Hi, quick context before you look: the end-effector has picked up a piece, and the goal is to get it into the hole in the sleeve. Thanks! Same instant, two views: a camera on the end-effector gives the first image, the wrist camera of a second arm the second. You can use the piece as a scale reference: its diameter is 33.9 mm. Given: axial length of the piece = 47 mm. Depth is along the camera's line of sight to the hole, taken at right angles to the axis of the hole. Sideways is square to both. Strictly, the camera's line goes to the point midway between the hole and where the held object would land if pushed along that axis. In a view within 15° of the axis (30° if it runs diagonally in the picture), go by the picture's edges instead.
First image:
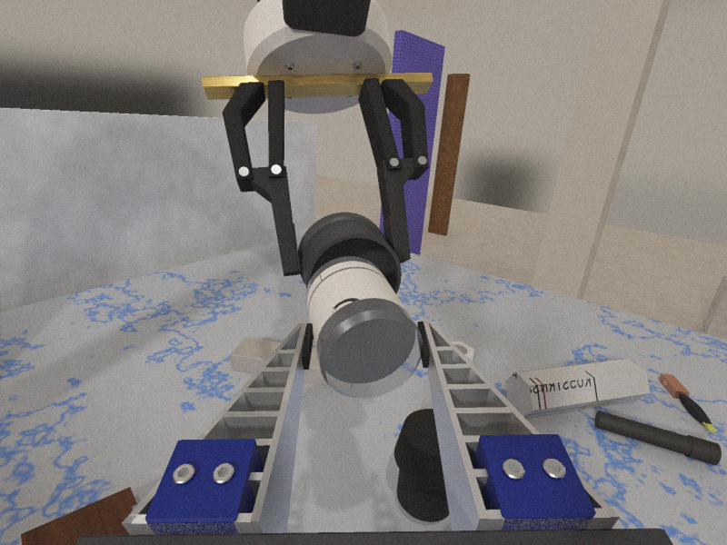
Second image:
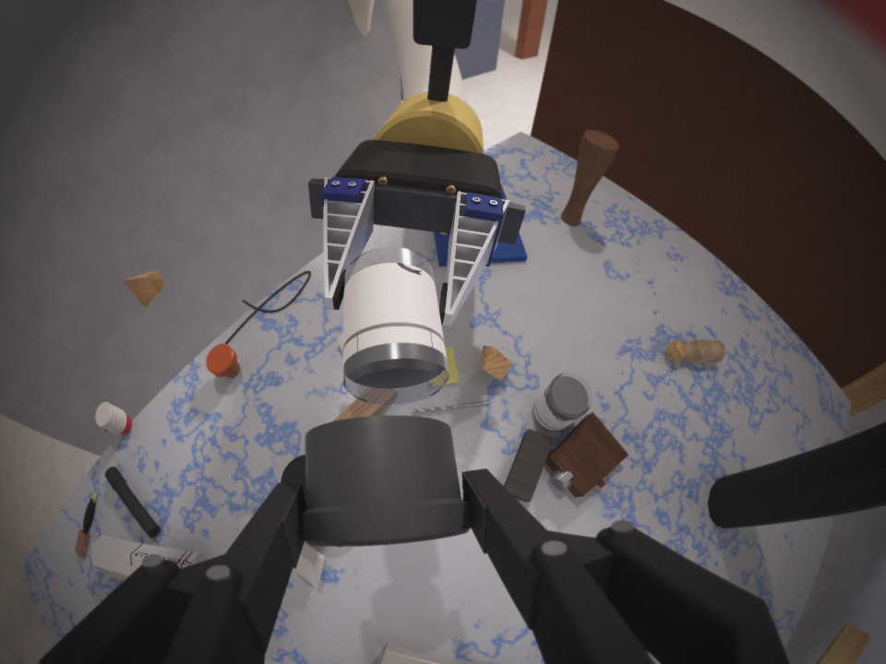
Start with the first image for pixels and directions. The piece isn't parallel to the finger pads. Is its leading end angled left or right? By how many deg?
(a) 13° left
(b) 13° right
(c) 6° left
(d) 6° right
a
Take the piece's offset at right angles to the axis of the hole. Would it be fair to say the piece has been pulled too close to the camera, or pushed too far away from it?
pulled
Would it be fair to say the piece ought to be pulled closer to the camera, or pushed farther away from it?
pushed
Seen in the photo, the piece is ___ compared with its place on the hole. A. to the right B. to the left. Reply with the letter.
B
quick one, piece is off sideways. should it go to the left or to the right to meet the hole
to the right
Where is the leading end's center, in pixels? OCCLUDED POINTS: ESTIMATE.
[345, 292]
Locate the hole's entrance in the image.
[355, 280]
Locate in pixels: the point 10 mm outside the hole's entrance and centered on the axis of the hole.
[359, 290]
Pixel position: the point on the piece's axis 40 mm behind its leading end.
[368, 347]
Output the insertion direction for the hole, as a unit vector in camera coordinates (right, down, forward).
[-0.22, -0.41, 0.89]
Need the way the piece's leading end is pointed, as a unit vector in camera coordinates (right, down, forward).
[-0.22, -0.41, 0.88]
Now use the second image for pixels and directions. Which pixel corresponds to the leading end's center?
[396, 388]
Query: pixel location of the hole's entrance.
[378, 438]
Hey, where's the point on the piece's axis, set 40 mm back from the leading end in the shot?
[389, 288]
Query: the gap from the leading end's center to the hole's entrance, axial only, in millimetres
15.0 mm
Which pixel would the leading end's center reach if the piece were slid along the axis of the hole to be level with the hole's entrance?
[401, 434]
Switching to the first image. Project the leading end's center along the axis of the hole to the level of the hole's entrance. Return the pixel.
[339, 277]
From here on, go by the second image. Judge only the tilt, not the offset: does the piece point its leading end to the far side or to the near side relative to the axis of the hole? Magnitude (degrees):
0°
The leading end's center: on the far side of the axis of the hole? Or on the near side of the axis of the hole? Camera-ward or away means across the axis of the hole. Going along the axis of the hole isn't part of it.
Near side
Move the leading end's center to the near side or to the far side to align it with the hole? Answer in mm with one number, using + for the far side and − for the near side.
2.5
